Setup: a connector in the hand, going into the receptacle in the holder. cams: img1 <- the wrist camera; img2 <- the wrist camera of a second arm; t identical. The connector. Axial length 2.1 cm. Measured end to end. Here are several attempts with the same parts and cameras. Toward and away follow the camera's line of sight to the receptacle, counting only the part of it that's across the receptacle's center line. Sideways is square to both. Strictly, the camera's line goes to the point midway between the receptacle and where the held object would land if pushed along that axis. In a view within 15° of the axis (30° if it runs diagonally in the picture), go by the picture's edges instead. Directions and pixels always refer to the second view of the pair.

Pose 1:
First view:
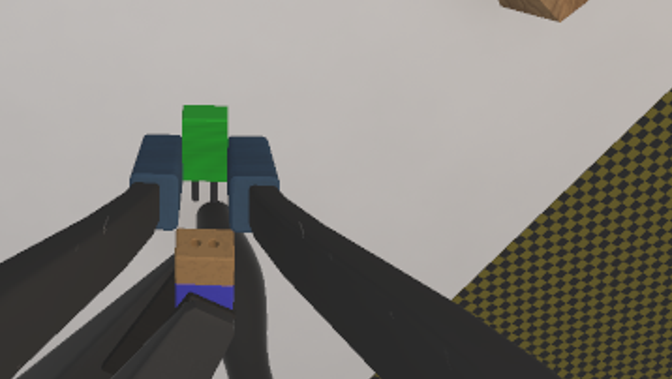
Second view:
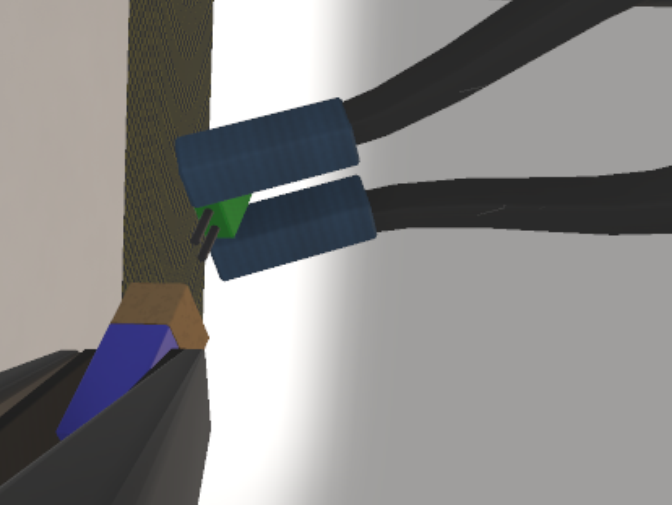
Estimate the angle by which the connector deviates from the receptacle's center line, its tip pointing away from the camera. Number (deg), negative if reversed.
0
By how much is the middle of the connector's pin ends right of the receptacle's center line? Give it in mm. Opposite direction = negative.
0.0
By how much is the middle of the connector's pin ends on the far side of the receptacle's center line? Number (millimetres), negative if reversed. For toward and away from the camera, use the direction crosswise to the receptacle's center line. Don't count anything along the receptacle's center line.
0.0
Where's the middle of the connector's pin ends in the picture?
(198, 250)

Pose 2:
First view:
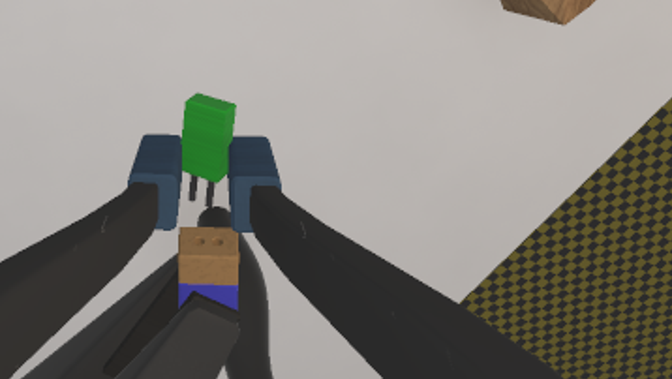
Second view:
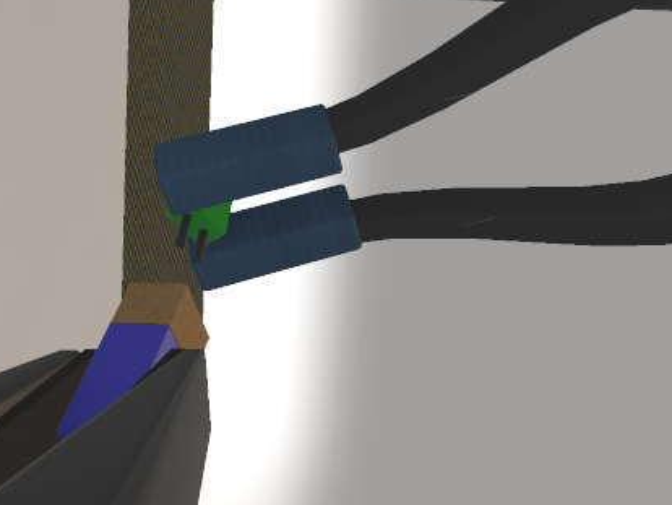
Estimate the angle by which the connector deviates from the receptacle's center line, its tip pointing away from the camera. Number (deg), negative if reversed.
-11
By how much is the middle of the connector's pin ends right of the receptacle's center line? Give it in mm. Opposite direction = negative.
-1.1
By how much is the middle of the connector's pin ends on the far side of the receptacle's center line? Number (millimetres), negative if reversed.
-1.1
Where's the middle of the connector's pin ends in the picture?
(188, 252)

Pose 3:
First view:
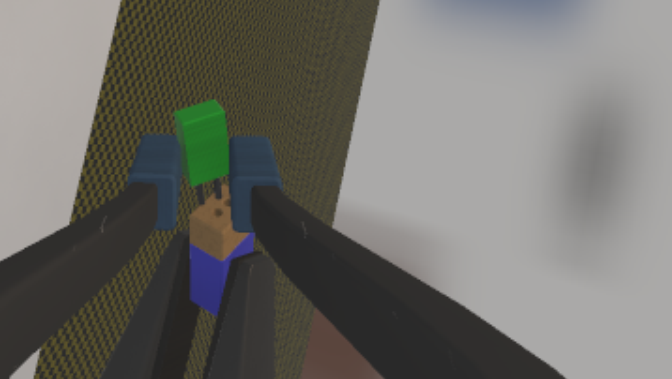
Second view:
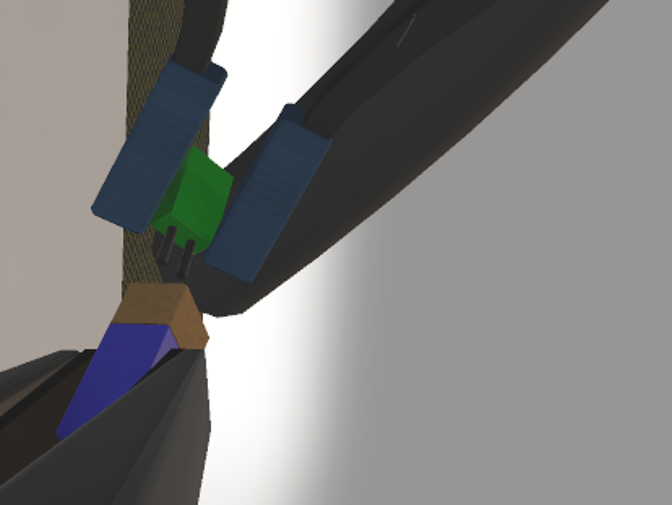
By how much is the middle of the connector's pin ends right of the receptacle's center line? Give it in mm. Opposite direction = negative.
-2.2
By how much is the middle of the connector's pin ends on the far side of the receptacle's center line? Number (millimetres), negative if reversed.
-2.8
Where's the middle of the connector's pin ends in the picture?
(171, 269)

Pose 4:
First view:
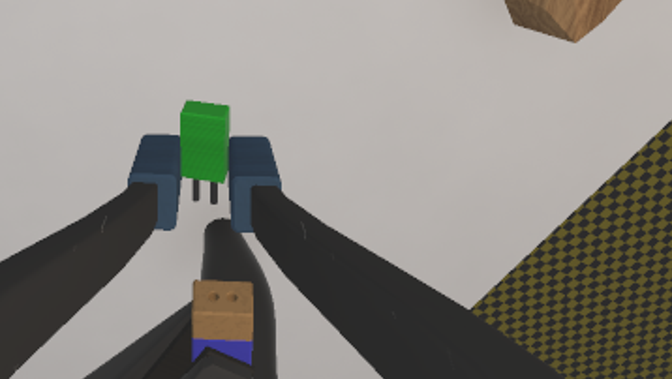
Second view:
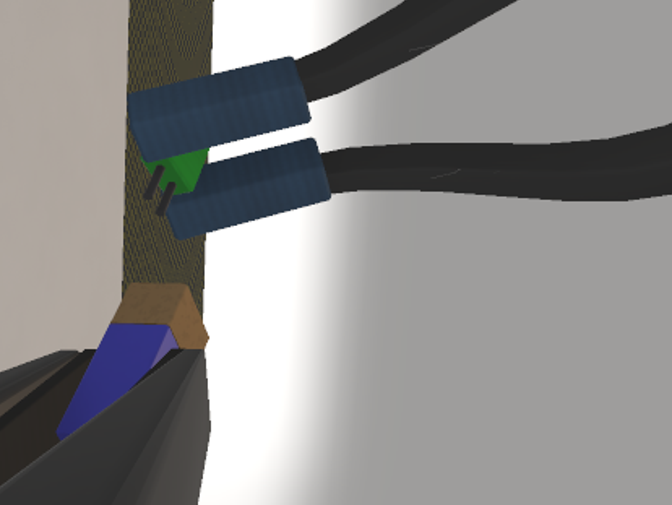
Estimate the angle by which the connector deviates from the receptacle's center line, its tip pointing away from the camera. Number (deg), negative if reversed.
-2
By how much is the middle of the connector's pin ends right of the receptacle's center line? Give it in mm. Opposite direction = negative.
-8.3
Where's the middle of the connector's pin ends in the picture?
(154, 205)

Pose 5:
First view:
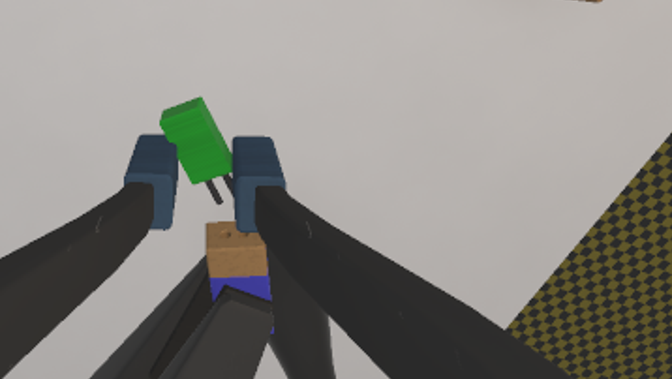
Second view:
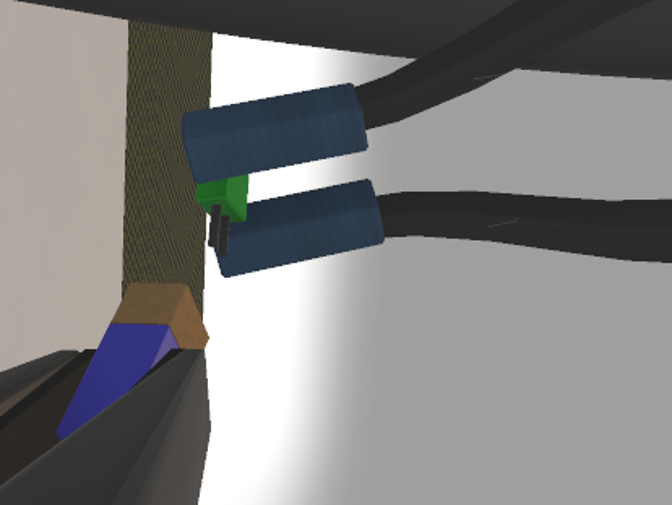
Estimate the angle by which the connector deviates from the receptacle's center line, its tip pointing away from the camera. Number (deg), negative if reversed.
13
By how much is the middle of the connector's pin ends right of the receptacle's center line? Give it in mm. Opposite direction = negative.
2.5
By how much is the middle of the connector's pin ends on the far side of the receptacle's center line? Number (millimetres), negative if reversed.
-1.6
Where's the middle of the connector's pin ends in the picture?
(217, 250)

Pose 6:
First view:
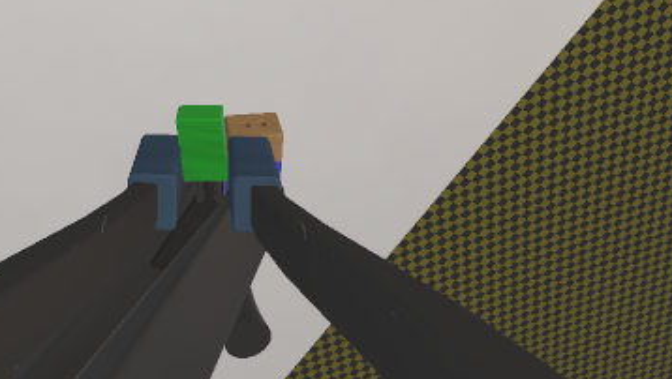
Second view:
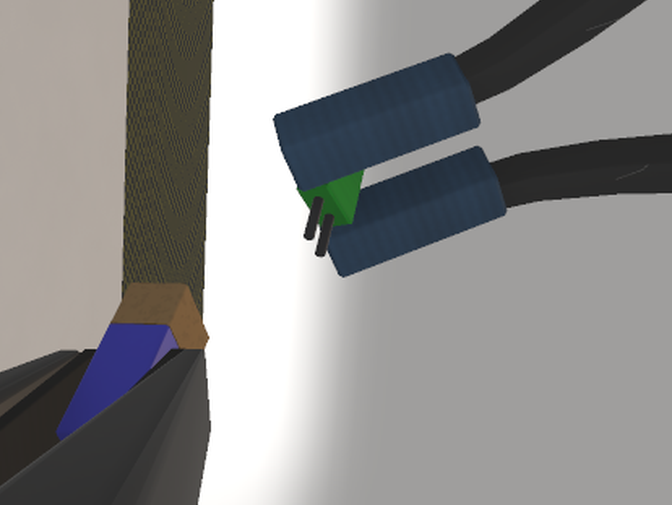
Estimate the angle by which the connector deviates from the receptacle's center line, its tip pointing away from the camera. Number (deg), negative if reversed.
4
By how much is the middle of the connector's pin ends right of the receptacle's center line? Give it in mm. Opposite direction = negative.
14.0
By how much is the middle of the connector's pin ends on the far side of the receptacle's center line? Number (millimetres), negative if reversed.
-21.5
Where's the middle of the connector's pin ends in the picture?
(314, 245)
